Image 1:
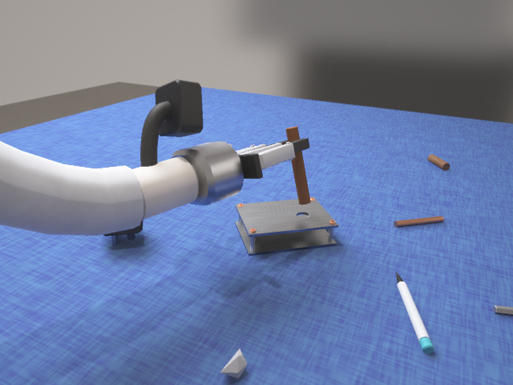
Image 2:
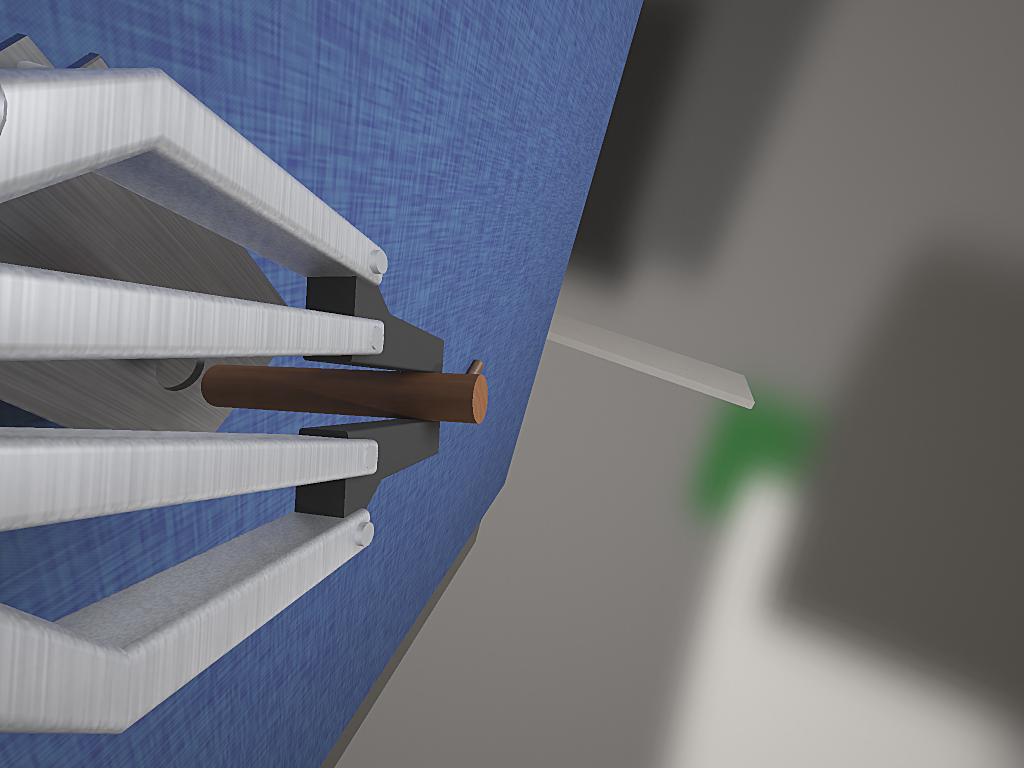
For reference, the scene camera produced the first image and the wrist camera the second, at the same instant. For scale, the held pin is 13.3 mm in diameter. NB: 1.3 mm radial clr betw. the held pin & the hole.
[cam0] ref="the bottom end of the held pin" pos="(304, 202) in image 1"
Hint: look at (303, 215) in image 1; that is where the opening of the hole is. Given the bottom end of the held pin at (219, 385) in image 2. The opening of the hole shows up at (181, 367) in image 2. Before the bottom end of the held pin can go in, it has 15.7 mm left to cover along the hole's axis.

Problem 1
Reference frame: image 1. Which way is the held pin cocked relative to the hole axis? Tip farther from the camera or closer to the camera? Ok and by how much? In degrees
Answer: 10° closer
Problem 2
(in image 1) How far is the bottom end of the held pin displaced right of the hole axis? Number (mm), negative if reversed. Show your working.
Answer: Tip at (304, 202), hole at (303, 215)
Gap along the axis ≈ 15.7 mm
Pushed straight in, it lands at (303, 215)
Its miss has a component of 0.4 px right
Scale that way ≈ 0.88 px/mm
Offset = 0.4 / 0.88 = 0.5 mm
Answer: 0.5
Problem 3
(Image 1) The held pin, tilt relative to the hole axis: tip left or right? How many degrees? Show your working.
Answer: Tip at (304, 202)
50 mm back along its center line: (297, 159)
If it were straight, that would be at (308, 161)
The difference has a component of 11.5 px left
At about 0.93 px/mm, that's 11.5 / 0.93 = 12.4 mm
Its back end leans asin(12.4 / 50) = 14° that way, so its tip points right
Answer: 14° right
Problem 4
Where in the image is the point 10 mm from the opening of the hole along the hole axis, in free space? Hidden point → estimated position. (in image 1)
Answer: (304, 207)
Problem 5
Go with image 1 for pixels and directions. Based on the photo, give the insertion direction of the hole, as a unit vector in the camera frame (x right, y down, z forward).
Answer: [-0.02, 0.91, 0.42]
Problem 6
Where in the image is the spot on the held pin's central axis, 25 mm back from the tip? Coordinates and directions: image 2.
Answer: (288, 389)
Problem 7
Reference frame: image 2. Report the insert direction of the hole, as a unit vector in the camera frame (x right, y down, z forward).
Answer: [-0.92, -0.34, 0.21]
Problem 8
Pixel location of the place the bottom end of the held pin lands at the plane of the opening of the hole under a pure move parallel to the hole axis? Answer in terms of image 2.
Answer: (181, 368)
